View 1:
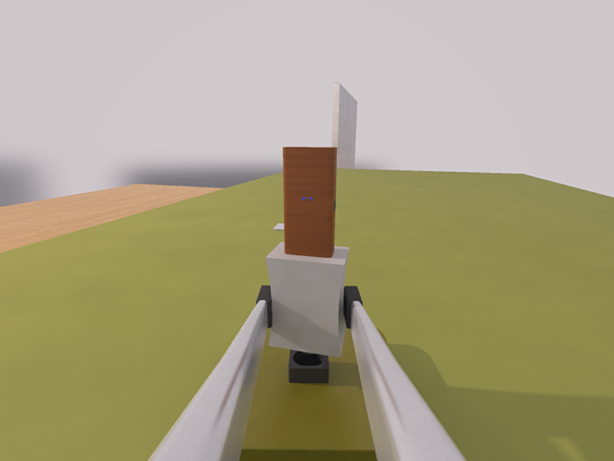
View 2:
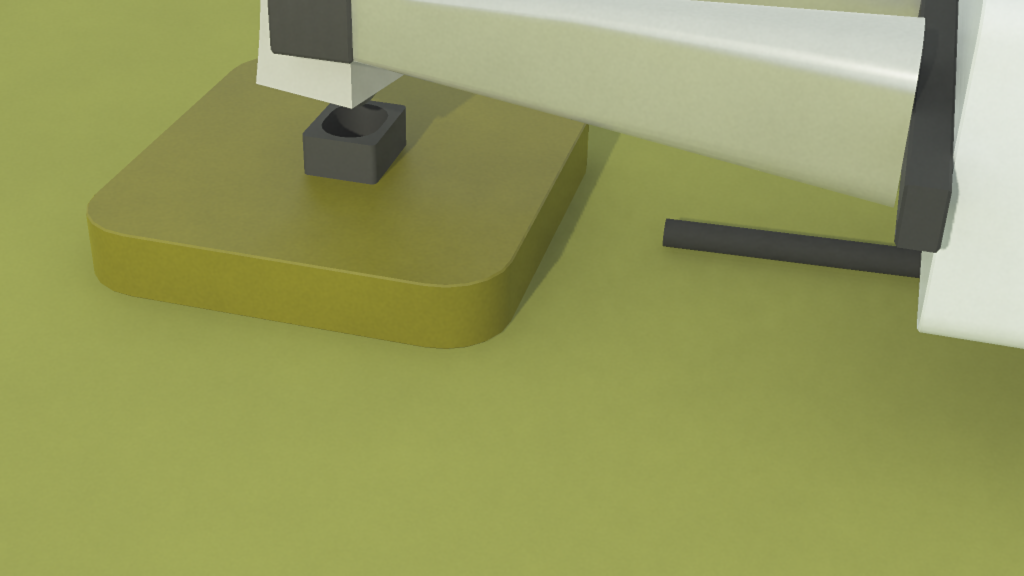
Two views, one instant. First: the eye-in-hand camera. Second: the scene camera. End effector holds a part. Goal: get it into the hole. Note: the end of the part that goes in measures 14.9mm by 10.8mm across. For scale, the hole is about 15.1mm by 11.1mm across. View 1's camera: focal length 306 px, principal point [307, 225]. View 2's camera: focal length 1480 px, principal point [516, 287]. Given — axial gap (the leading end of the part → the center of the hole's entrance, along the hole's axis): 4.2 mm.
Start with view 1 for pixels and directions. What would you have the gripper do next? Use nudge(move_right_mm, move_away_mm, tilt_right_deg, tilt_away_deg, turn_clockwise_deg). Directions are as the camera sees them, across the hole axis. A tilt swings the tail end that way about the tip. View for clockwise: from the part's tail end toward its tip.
nudge(0.0, 0.1, 0, 0, -13)

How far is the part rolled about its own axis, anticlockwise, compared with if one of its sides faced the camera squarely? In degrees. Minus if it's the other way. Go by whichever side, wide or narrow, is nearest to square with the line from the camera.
-13

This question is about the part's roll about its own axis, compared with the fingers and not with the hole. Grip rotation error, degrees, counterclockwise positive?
-13°

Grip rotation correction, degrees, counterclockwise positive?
+13°
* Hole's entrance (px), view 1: [308, 357]
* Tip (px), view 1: [308, 350]
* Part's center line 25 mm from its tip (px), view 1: [309, 302]
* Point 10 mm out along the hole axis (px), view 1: [308, 339]
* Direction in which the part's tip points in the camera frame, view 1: [0.00, 0.96, 0.27]
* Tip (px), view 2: [354, 99]
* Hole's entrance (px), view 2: [355, 120]
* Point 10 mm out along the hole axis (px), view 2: [353, 70]
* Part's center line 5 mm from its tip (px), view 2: [354, 75]
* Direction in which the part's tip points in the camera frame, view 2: [-0.03, 0.85, 0.52]
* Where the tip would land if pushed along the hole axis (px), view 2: [355, 120]
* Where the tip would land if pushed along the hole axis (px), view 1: [308, 357]
